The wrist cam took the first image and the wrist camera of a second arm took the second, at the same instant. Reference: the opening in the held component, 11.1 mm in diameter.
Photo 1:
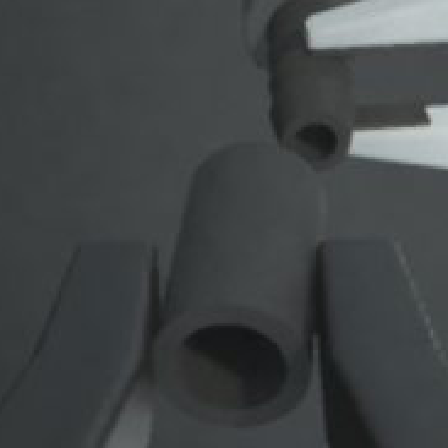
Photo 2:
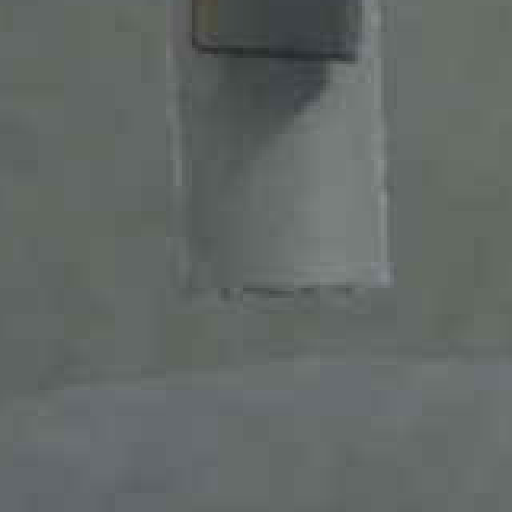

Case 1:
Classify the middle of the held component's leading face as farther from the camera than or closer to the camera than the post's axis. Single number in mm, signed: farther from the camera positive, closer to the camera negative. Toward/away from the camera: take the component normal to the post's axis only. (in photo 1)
2.1
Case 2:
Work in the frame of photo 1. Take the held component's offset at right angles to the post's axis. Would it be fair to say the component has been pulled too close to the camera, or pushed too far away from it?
pushed
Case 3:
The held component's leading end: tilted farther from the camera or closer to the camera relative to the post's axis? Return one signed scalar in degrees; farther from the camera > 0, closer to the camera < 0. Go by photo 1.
0
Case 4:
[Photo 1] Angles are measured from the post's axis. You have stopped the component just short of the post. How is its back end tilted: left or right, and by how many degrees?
Left, 6°
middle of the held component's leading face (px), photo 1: (256, 199)
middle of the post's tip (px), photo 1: (315, 142)
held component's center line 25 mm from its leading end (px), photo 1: (235, 339)
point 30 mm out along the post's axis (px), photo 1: (329, 297)
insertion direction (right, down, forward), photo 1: [0.00, -0.56, 0.83]
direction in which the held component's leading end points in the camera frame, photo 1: [0.10, -0.57, 0.82]
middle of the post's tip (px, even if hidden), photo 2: (323, 412)
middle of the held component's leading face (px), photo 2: (286, 292)
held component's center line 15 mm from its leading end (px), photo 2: (275, 89)
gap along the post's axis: 8.3 mm
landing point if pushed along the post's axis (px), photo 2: (291, 399)
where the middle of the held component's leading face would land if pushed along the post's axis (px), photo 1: (256, 160)
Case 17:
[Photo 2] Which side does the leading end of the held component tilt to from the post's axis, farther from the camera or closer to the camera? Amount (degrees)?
closer, 6 degrees
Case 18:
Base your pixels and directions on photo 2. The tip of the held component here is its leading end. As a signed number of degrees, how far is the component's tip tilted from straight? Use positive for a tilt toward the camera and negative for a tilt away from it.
+6°
